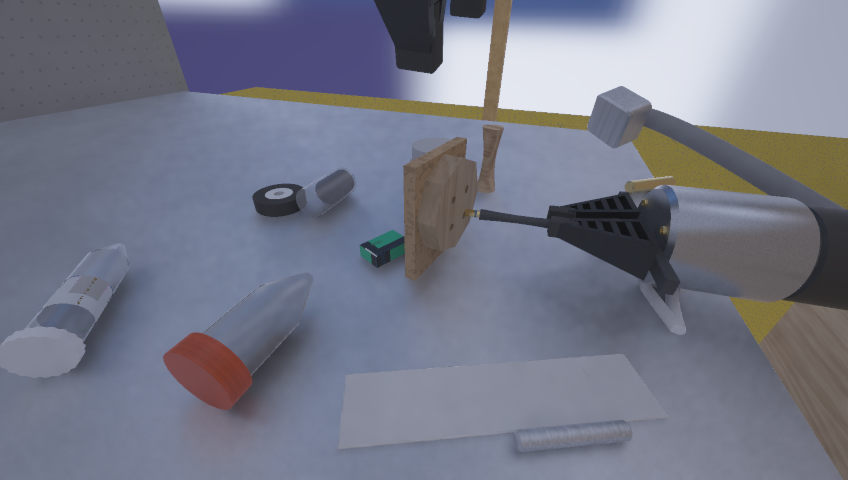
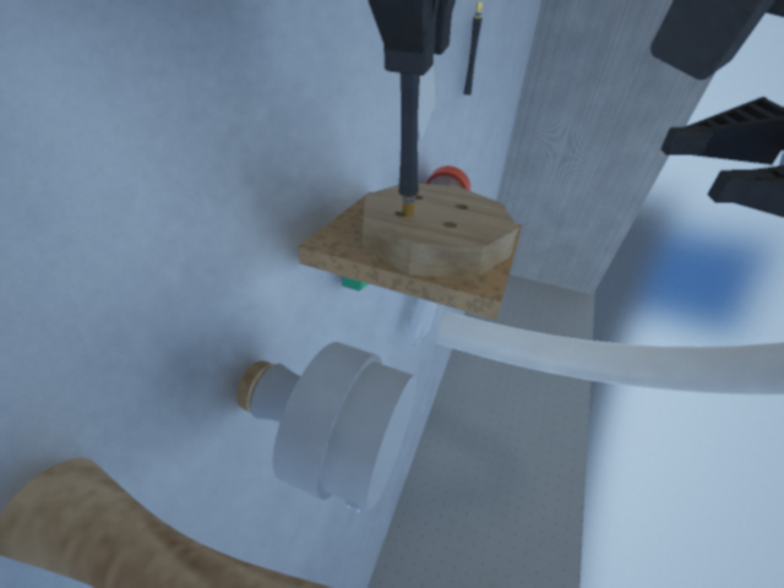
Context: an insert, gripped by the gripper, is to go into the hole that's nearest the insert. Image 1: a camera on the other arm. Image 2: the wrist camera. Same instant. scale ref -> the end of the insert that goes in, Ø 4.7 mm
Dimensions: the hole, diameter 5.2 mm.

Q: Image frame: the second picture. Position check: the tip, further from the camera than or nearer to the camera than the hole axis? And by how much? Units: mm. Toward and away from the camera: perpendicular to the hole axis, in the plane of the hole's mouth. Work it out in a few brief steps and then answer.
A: The second picture: tip at (408, 212), hole at (401, 213)
The first picture: tip at (465, 212), hole at (464, 215)
Let g be the gap along the axis, d the offset away from the second picture's camera, and s the offset to the right in the second picture
s ≈ 2.5 mm
In the second picture it looks 0.5 mm out along the axis: 0.91 g + 0.4 d = 0.5
In the first picture it looks -1.9 mm across the axis (down is positive): 0.74 d - 0.67 s = -1.9
Solving: g = 0.7 mm, d = -0.3 mm
Answer: 0.3 mm nearer
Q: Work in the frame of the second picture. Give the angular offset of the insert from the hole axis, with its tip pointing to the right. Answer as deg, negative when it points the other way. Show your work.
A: Tip at (408, 212)
30 mm back along its center line: (409, 135)
If it were straight, that would be at (417, 127)
The difference has a component of 7.1 px to the left
At about 3.13 px/mm, that's 7.1 / 3.13 = 2.3 mm
Its rear end leans asin(2.3 / 30) = 4° that way, so its tip points to the right
Answer: 4
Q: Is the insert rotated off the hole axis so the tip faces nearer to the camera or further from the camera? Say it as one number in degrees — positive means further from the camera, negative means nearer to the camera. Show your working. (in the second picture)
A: If it were straight, the insert would be seen about 66° from end-on
It's seen about 52° from end-on
Its rear end leans 66 - 52 = 14° nearer to the camera, so its tip points further from the camera
Answer: 14
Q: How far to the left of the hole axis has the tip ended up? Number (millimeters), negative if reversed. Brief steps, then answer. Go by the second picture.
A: Tip at (408, 212), hole at (401, 213)
Gap along the axis ≈ 0.7 mm
Pushed straight in, it lands at (408, 214)
Its miss has a component of 6.7 px to the right
Scale that way ≈ 2.67 px/mm
Offset = 6.7 / 2.67 = 2.5 mm
Answer: -2.5
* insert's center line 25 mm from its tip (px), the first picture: (503, 217)
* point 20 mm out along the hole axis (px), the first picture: (492, 223)
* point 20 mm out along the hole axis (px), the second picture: (406, 159)
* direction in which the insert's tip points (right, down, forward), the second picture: [0.02, 0.64, 0.77]
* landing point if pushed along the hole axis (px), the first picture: (464, 212)
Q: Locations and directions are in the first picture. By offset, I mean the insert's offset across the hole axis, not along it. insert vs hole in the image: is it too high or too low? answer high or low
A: high
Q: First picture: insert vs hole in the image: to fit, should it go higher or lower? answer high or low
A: low
